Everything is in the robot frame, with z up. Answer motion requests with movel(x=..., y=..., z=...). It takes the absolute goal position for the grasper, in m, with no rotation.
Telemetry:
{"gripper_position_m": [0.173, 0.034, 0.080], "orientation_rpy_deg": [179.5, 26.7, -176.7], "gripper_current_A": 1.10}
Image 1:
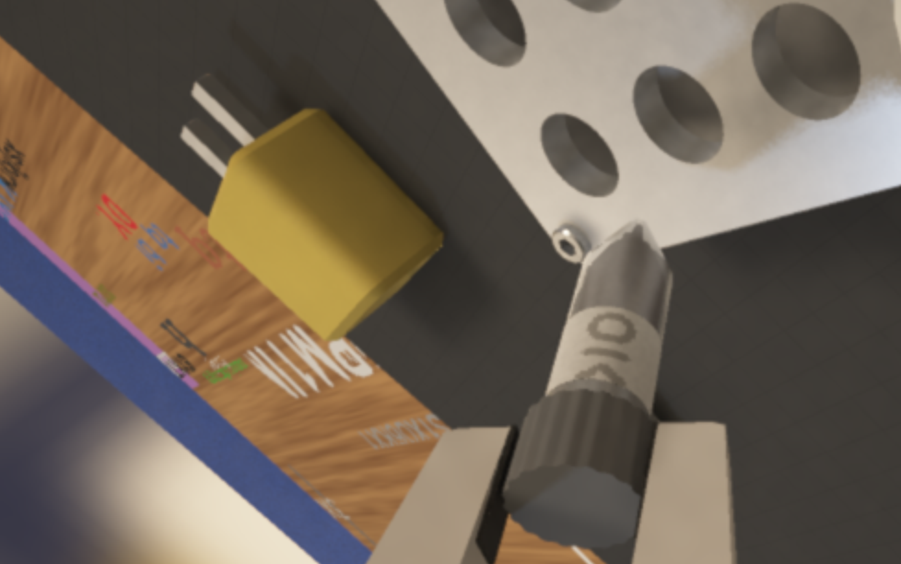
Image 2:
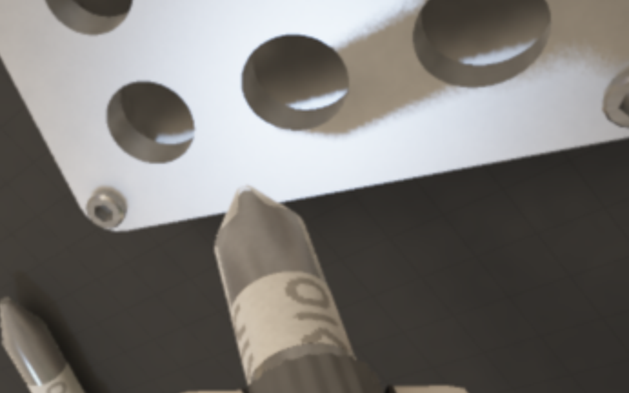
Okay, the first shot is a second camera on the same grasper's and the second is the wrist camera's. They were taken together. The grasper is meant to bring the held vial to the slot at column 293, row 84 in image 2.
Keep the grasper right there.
movel(x=0.173, y=0.034, z=0.080)
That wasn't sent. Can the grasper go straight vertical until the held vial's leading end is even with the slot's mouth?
movel(x=0.173, y=0.034, z=0.070)
